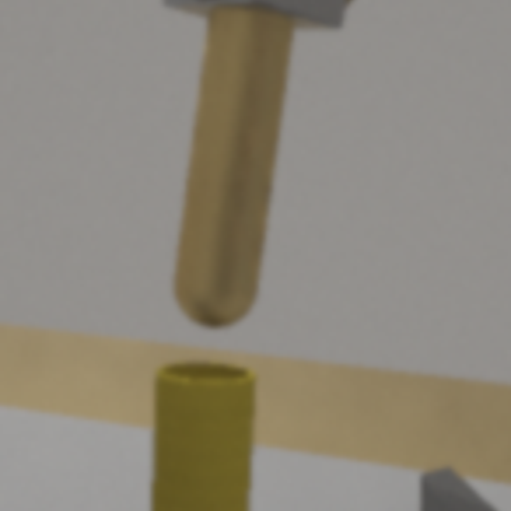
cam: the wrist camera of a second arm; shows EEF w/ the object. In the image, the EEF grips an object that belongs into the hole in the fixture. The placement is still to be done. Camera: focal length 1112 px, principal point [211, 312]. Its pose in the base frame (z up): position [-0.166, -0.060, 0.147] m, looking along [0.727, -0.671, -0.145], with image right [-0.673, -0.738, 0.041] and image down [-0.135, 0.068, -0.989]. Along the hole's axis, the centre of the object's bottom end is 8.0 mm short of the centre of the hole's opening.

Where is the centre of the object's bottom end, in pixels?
[210, 327]
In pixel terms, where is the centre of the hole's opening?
[206, 371]
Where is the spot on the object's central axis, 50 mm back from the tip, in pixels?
[249, 33]
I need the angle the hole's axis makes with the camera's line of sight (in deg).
79 degrees
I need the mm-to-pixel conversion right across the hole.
5.7
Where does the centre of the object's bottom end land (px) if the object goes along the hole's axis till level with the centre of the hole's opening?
[208, 373]
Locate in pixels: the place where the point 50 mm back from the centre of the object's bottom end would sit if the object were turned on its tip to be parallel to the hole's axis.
[222, 29]
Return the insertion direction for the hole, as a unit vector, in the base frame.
[0.00, 0.00, -1.00]
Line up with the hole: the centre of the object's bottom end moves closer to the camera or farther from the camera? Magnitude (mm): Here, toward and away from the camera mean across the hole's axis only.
Hard to tell from this view: probably between 7.0 mm closer and 6.0 mm farther. I'd look again from closer, or from another side.
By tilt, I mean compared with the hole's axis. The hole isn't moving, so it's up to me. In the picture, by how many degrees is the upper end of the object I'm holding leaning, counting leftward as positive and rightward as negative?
-5°
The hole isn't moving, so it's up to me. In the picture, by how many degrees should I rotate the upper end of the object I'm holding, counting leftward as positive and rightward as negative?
5°
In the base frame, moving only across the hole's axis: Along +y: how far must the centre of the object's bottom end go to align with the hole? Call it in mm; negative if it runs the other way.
-0.8
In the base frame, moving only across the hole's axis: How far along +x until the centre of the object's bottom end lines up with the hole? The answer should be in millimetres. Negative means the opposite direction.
1.5
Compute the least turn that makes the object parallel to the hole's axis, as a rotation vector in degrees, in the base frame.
[-6, 2, 0]
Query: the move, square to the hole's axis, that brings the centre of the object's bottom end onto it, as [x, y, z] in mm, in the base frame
[1.5, -0.8, 0.0]
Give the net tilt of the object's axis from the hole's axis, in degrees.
6 degrees
